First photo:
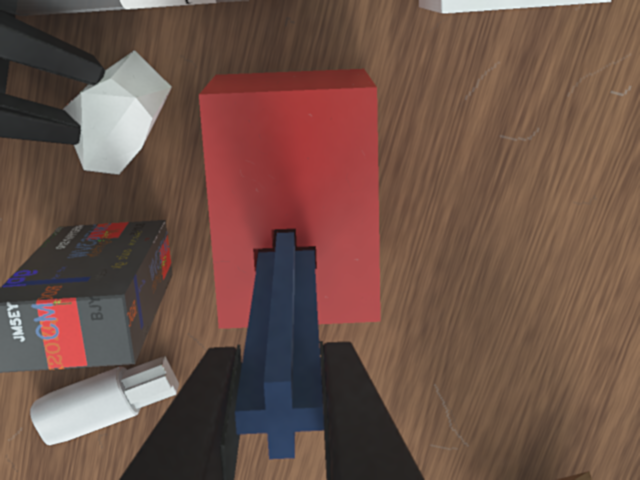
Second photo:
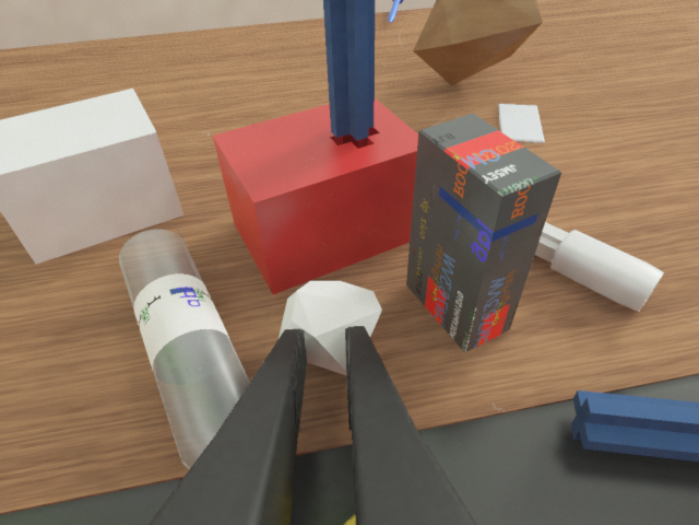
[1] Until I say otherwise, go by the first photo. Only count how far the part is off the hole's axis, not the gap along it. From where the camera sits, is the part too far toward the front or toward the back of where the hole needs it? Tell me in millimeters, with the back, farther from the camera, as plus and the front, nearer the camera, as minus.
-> -1 mm
